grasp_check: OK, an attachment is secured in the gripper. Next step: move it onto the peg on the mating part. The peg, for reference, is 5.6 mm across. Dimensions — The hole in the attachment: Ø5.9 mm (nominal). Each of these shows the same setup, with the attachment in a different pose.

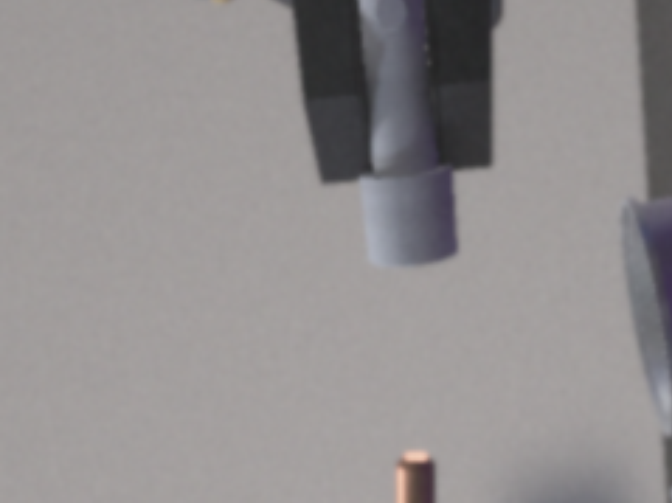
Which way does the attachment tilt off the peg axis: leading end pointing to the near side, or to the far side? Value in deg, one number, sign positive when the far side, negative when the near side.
0
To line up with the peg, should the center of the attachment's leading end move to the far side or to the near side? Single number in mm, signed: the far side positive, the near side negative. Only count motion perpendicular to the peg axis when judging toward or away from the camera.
-3.6
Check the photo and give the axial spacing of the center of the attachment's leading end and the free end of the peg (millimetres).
26.3 mm

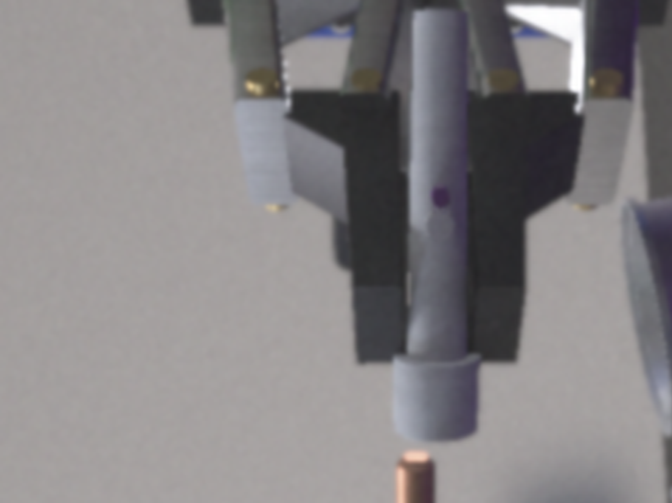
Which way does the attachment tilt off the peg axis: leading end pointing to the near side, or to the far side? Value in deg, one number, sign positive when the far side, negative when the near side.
-3
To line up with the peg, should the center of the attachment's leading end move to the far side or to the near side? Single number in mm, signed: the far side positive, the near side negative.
-0.1
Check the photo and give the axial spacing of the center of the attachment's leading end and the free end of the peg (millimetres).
4.0 mm

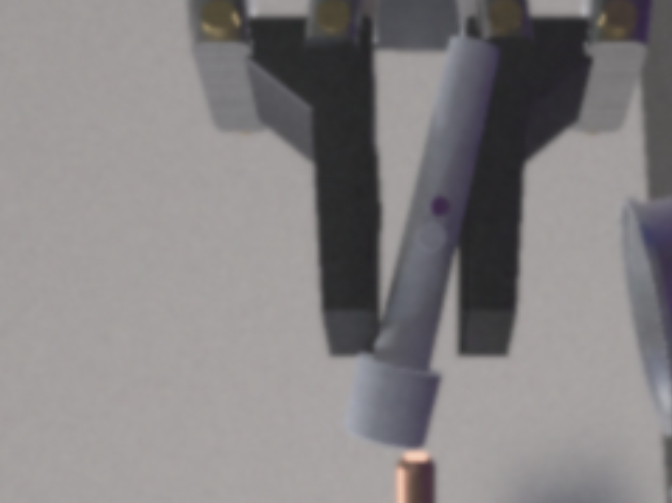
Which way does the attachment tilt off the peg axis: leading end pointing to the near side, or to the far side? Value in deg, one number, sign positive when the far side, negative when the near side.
-11
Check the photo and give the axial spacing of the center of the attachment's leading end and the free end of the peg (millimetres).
2.9 mm

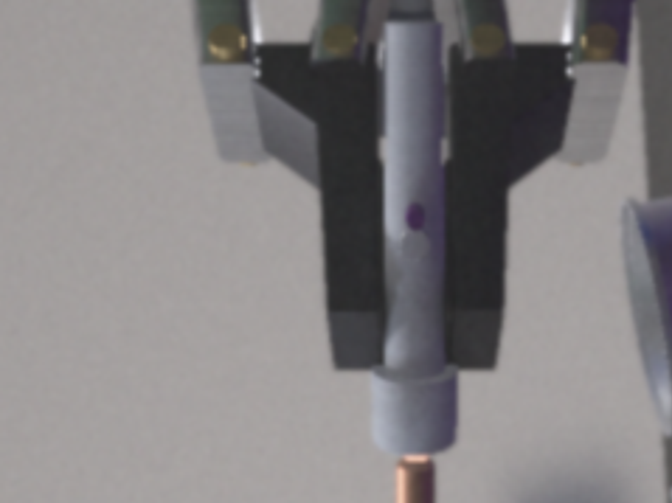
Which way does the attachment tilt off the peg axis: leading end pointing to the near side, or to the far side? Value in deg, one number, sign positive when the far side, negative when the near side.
3
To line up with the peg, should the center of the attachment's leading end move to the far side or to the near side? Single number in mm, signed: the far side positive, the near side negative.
1.1
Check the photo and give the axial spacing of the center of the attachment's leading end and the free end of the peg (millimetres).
3.0 mm

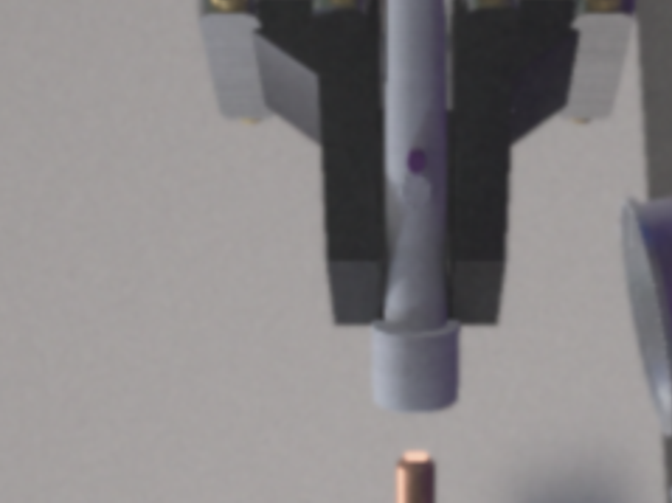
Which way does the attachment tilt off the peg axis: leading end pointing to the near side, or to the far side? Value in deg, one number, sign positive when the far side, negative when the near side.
0
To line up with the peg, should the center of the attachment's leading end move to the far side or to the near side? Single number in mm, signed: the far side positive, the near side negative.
0.0
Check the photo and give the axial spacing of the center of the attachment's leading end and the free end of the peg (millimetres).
8.4 mm
